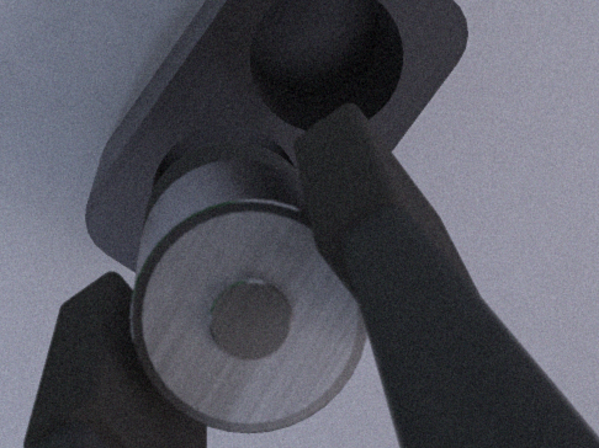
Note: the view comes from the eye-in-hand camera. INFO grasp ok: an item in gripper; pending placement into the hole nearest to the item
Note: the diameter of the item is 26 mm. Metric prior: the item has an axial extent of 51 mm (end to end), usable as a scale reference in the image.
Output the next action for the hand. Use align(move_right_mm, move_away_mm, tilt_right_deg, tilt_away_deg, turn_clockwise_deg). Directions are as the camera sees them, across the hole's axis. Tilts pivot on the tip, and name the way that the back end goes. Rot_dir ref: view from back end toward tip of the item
align(-0.4, 6.7, -1, 7, 0)
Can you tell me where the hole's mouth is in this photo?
[226, 197]
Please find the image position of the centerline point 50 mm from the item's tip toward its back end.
[250, 318]
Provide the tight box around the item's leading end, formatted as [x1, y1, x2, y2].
[144, 141, 317, 311]
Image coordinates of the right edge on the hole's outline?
[301, 192]
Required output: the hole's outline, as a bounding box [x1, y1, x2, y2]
[151, 124, 301, 268]
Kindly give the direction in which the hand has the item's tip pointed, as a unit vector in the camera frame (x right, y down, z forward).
[-0.04, -0.09, 1.00]
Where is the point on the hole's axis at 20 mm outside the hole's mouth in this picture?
[229, 233]
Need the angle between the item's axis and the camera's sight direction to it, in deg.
12°
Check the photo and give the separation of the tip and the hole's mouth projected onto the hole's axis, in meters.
0.0365 m
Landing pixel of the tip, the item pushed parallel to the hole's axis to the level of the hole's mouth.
[226, 161]
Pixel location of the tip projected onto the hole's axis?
[231, 269]
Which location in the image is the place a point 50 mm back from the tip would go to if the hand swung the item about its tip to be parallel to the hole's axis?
[242, 374]
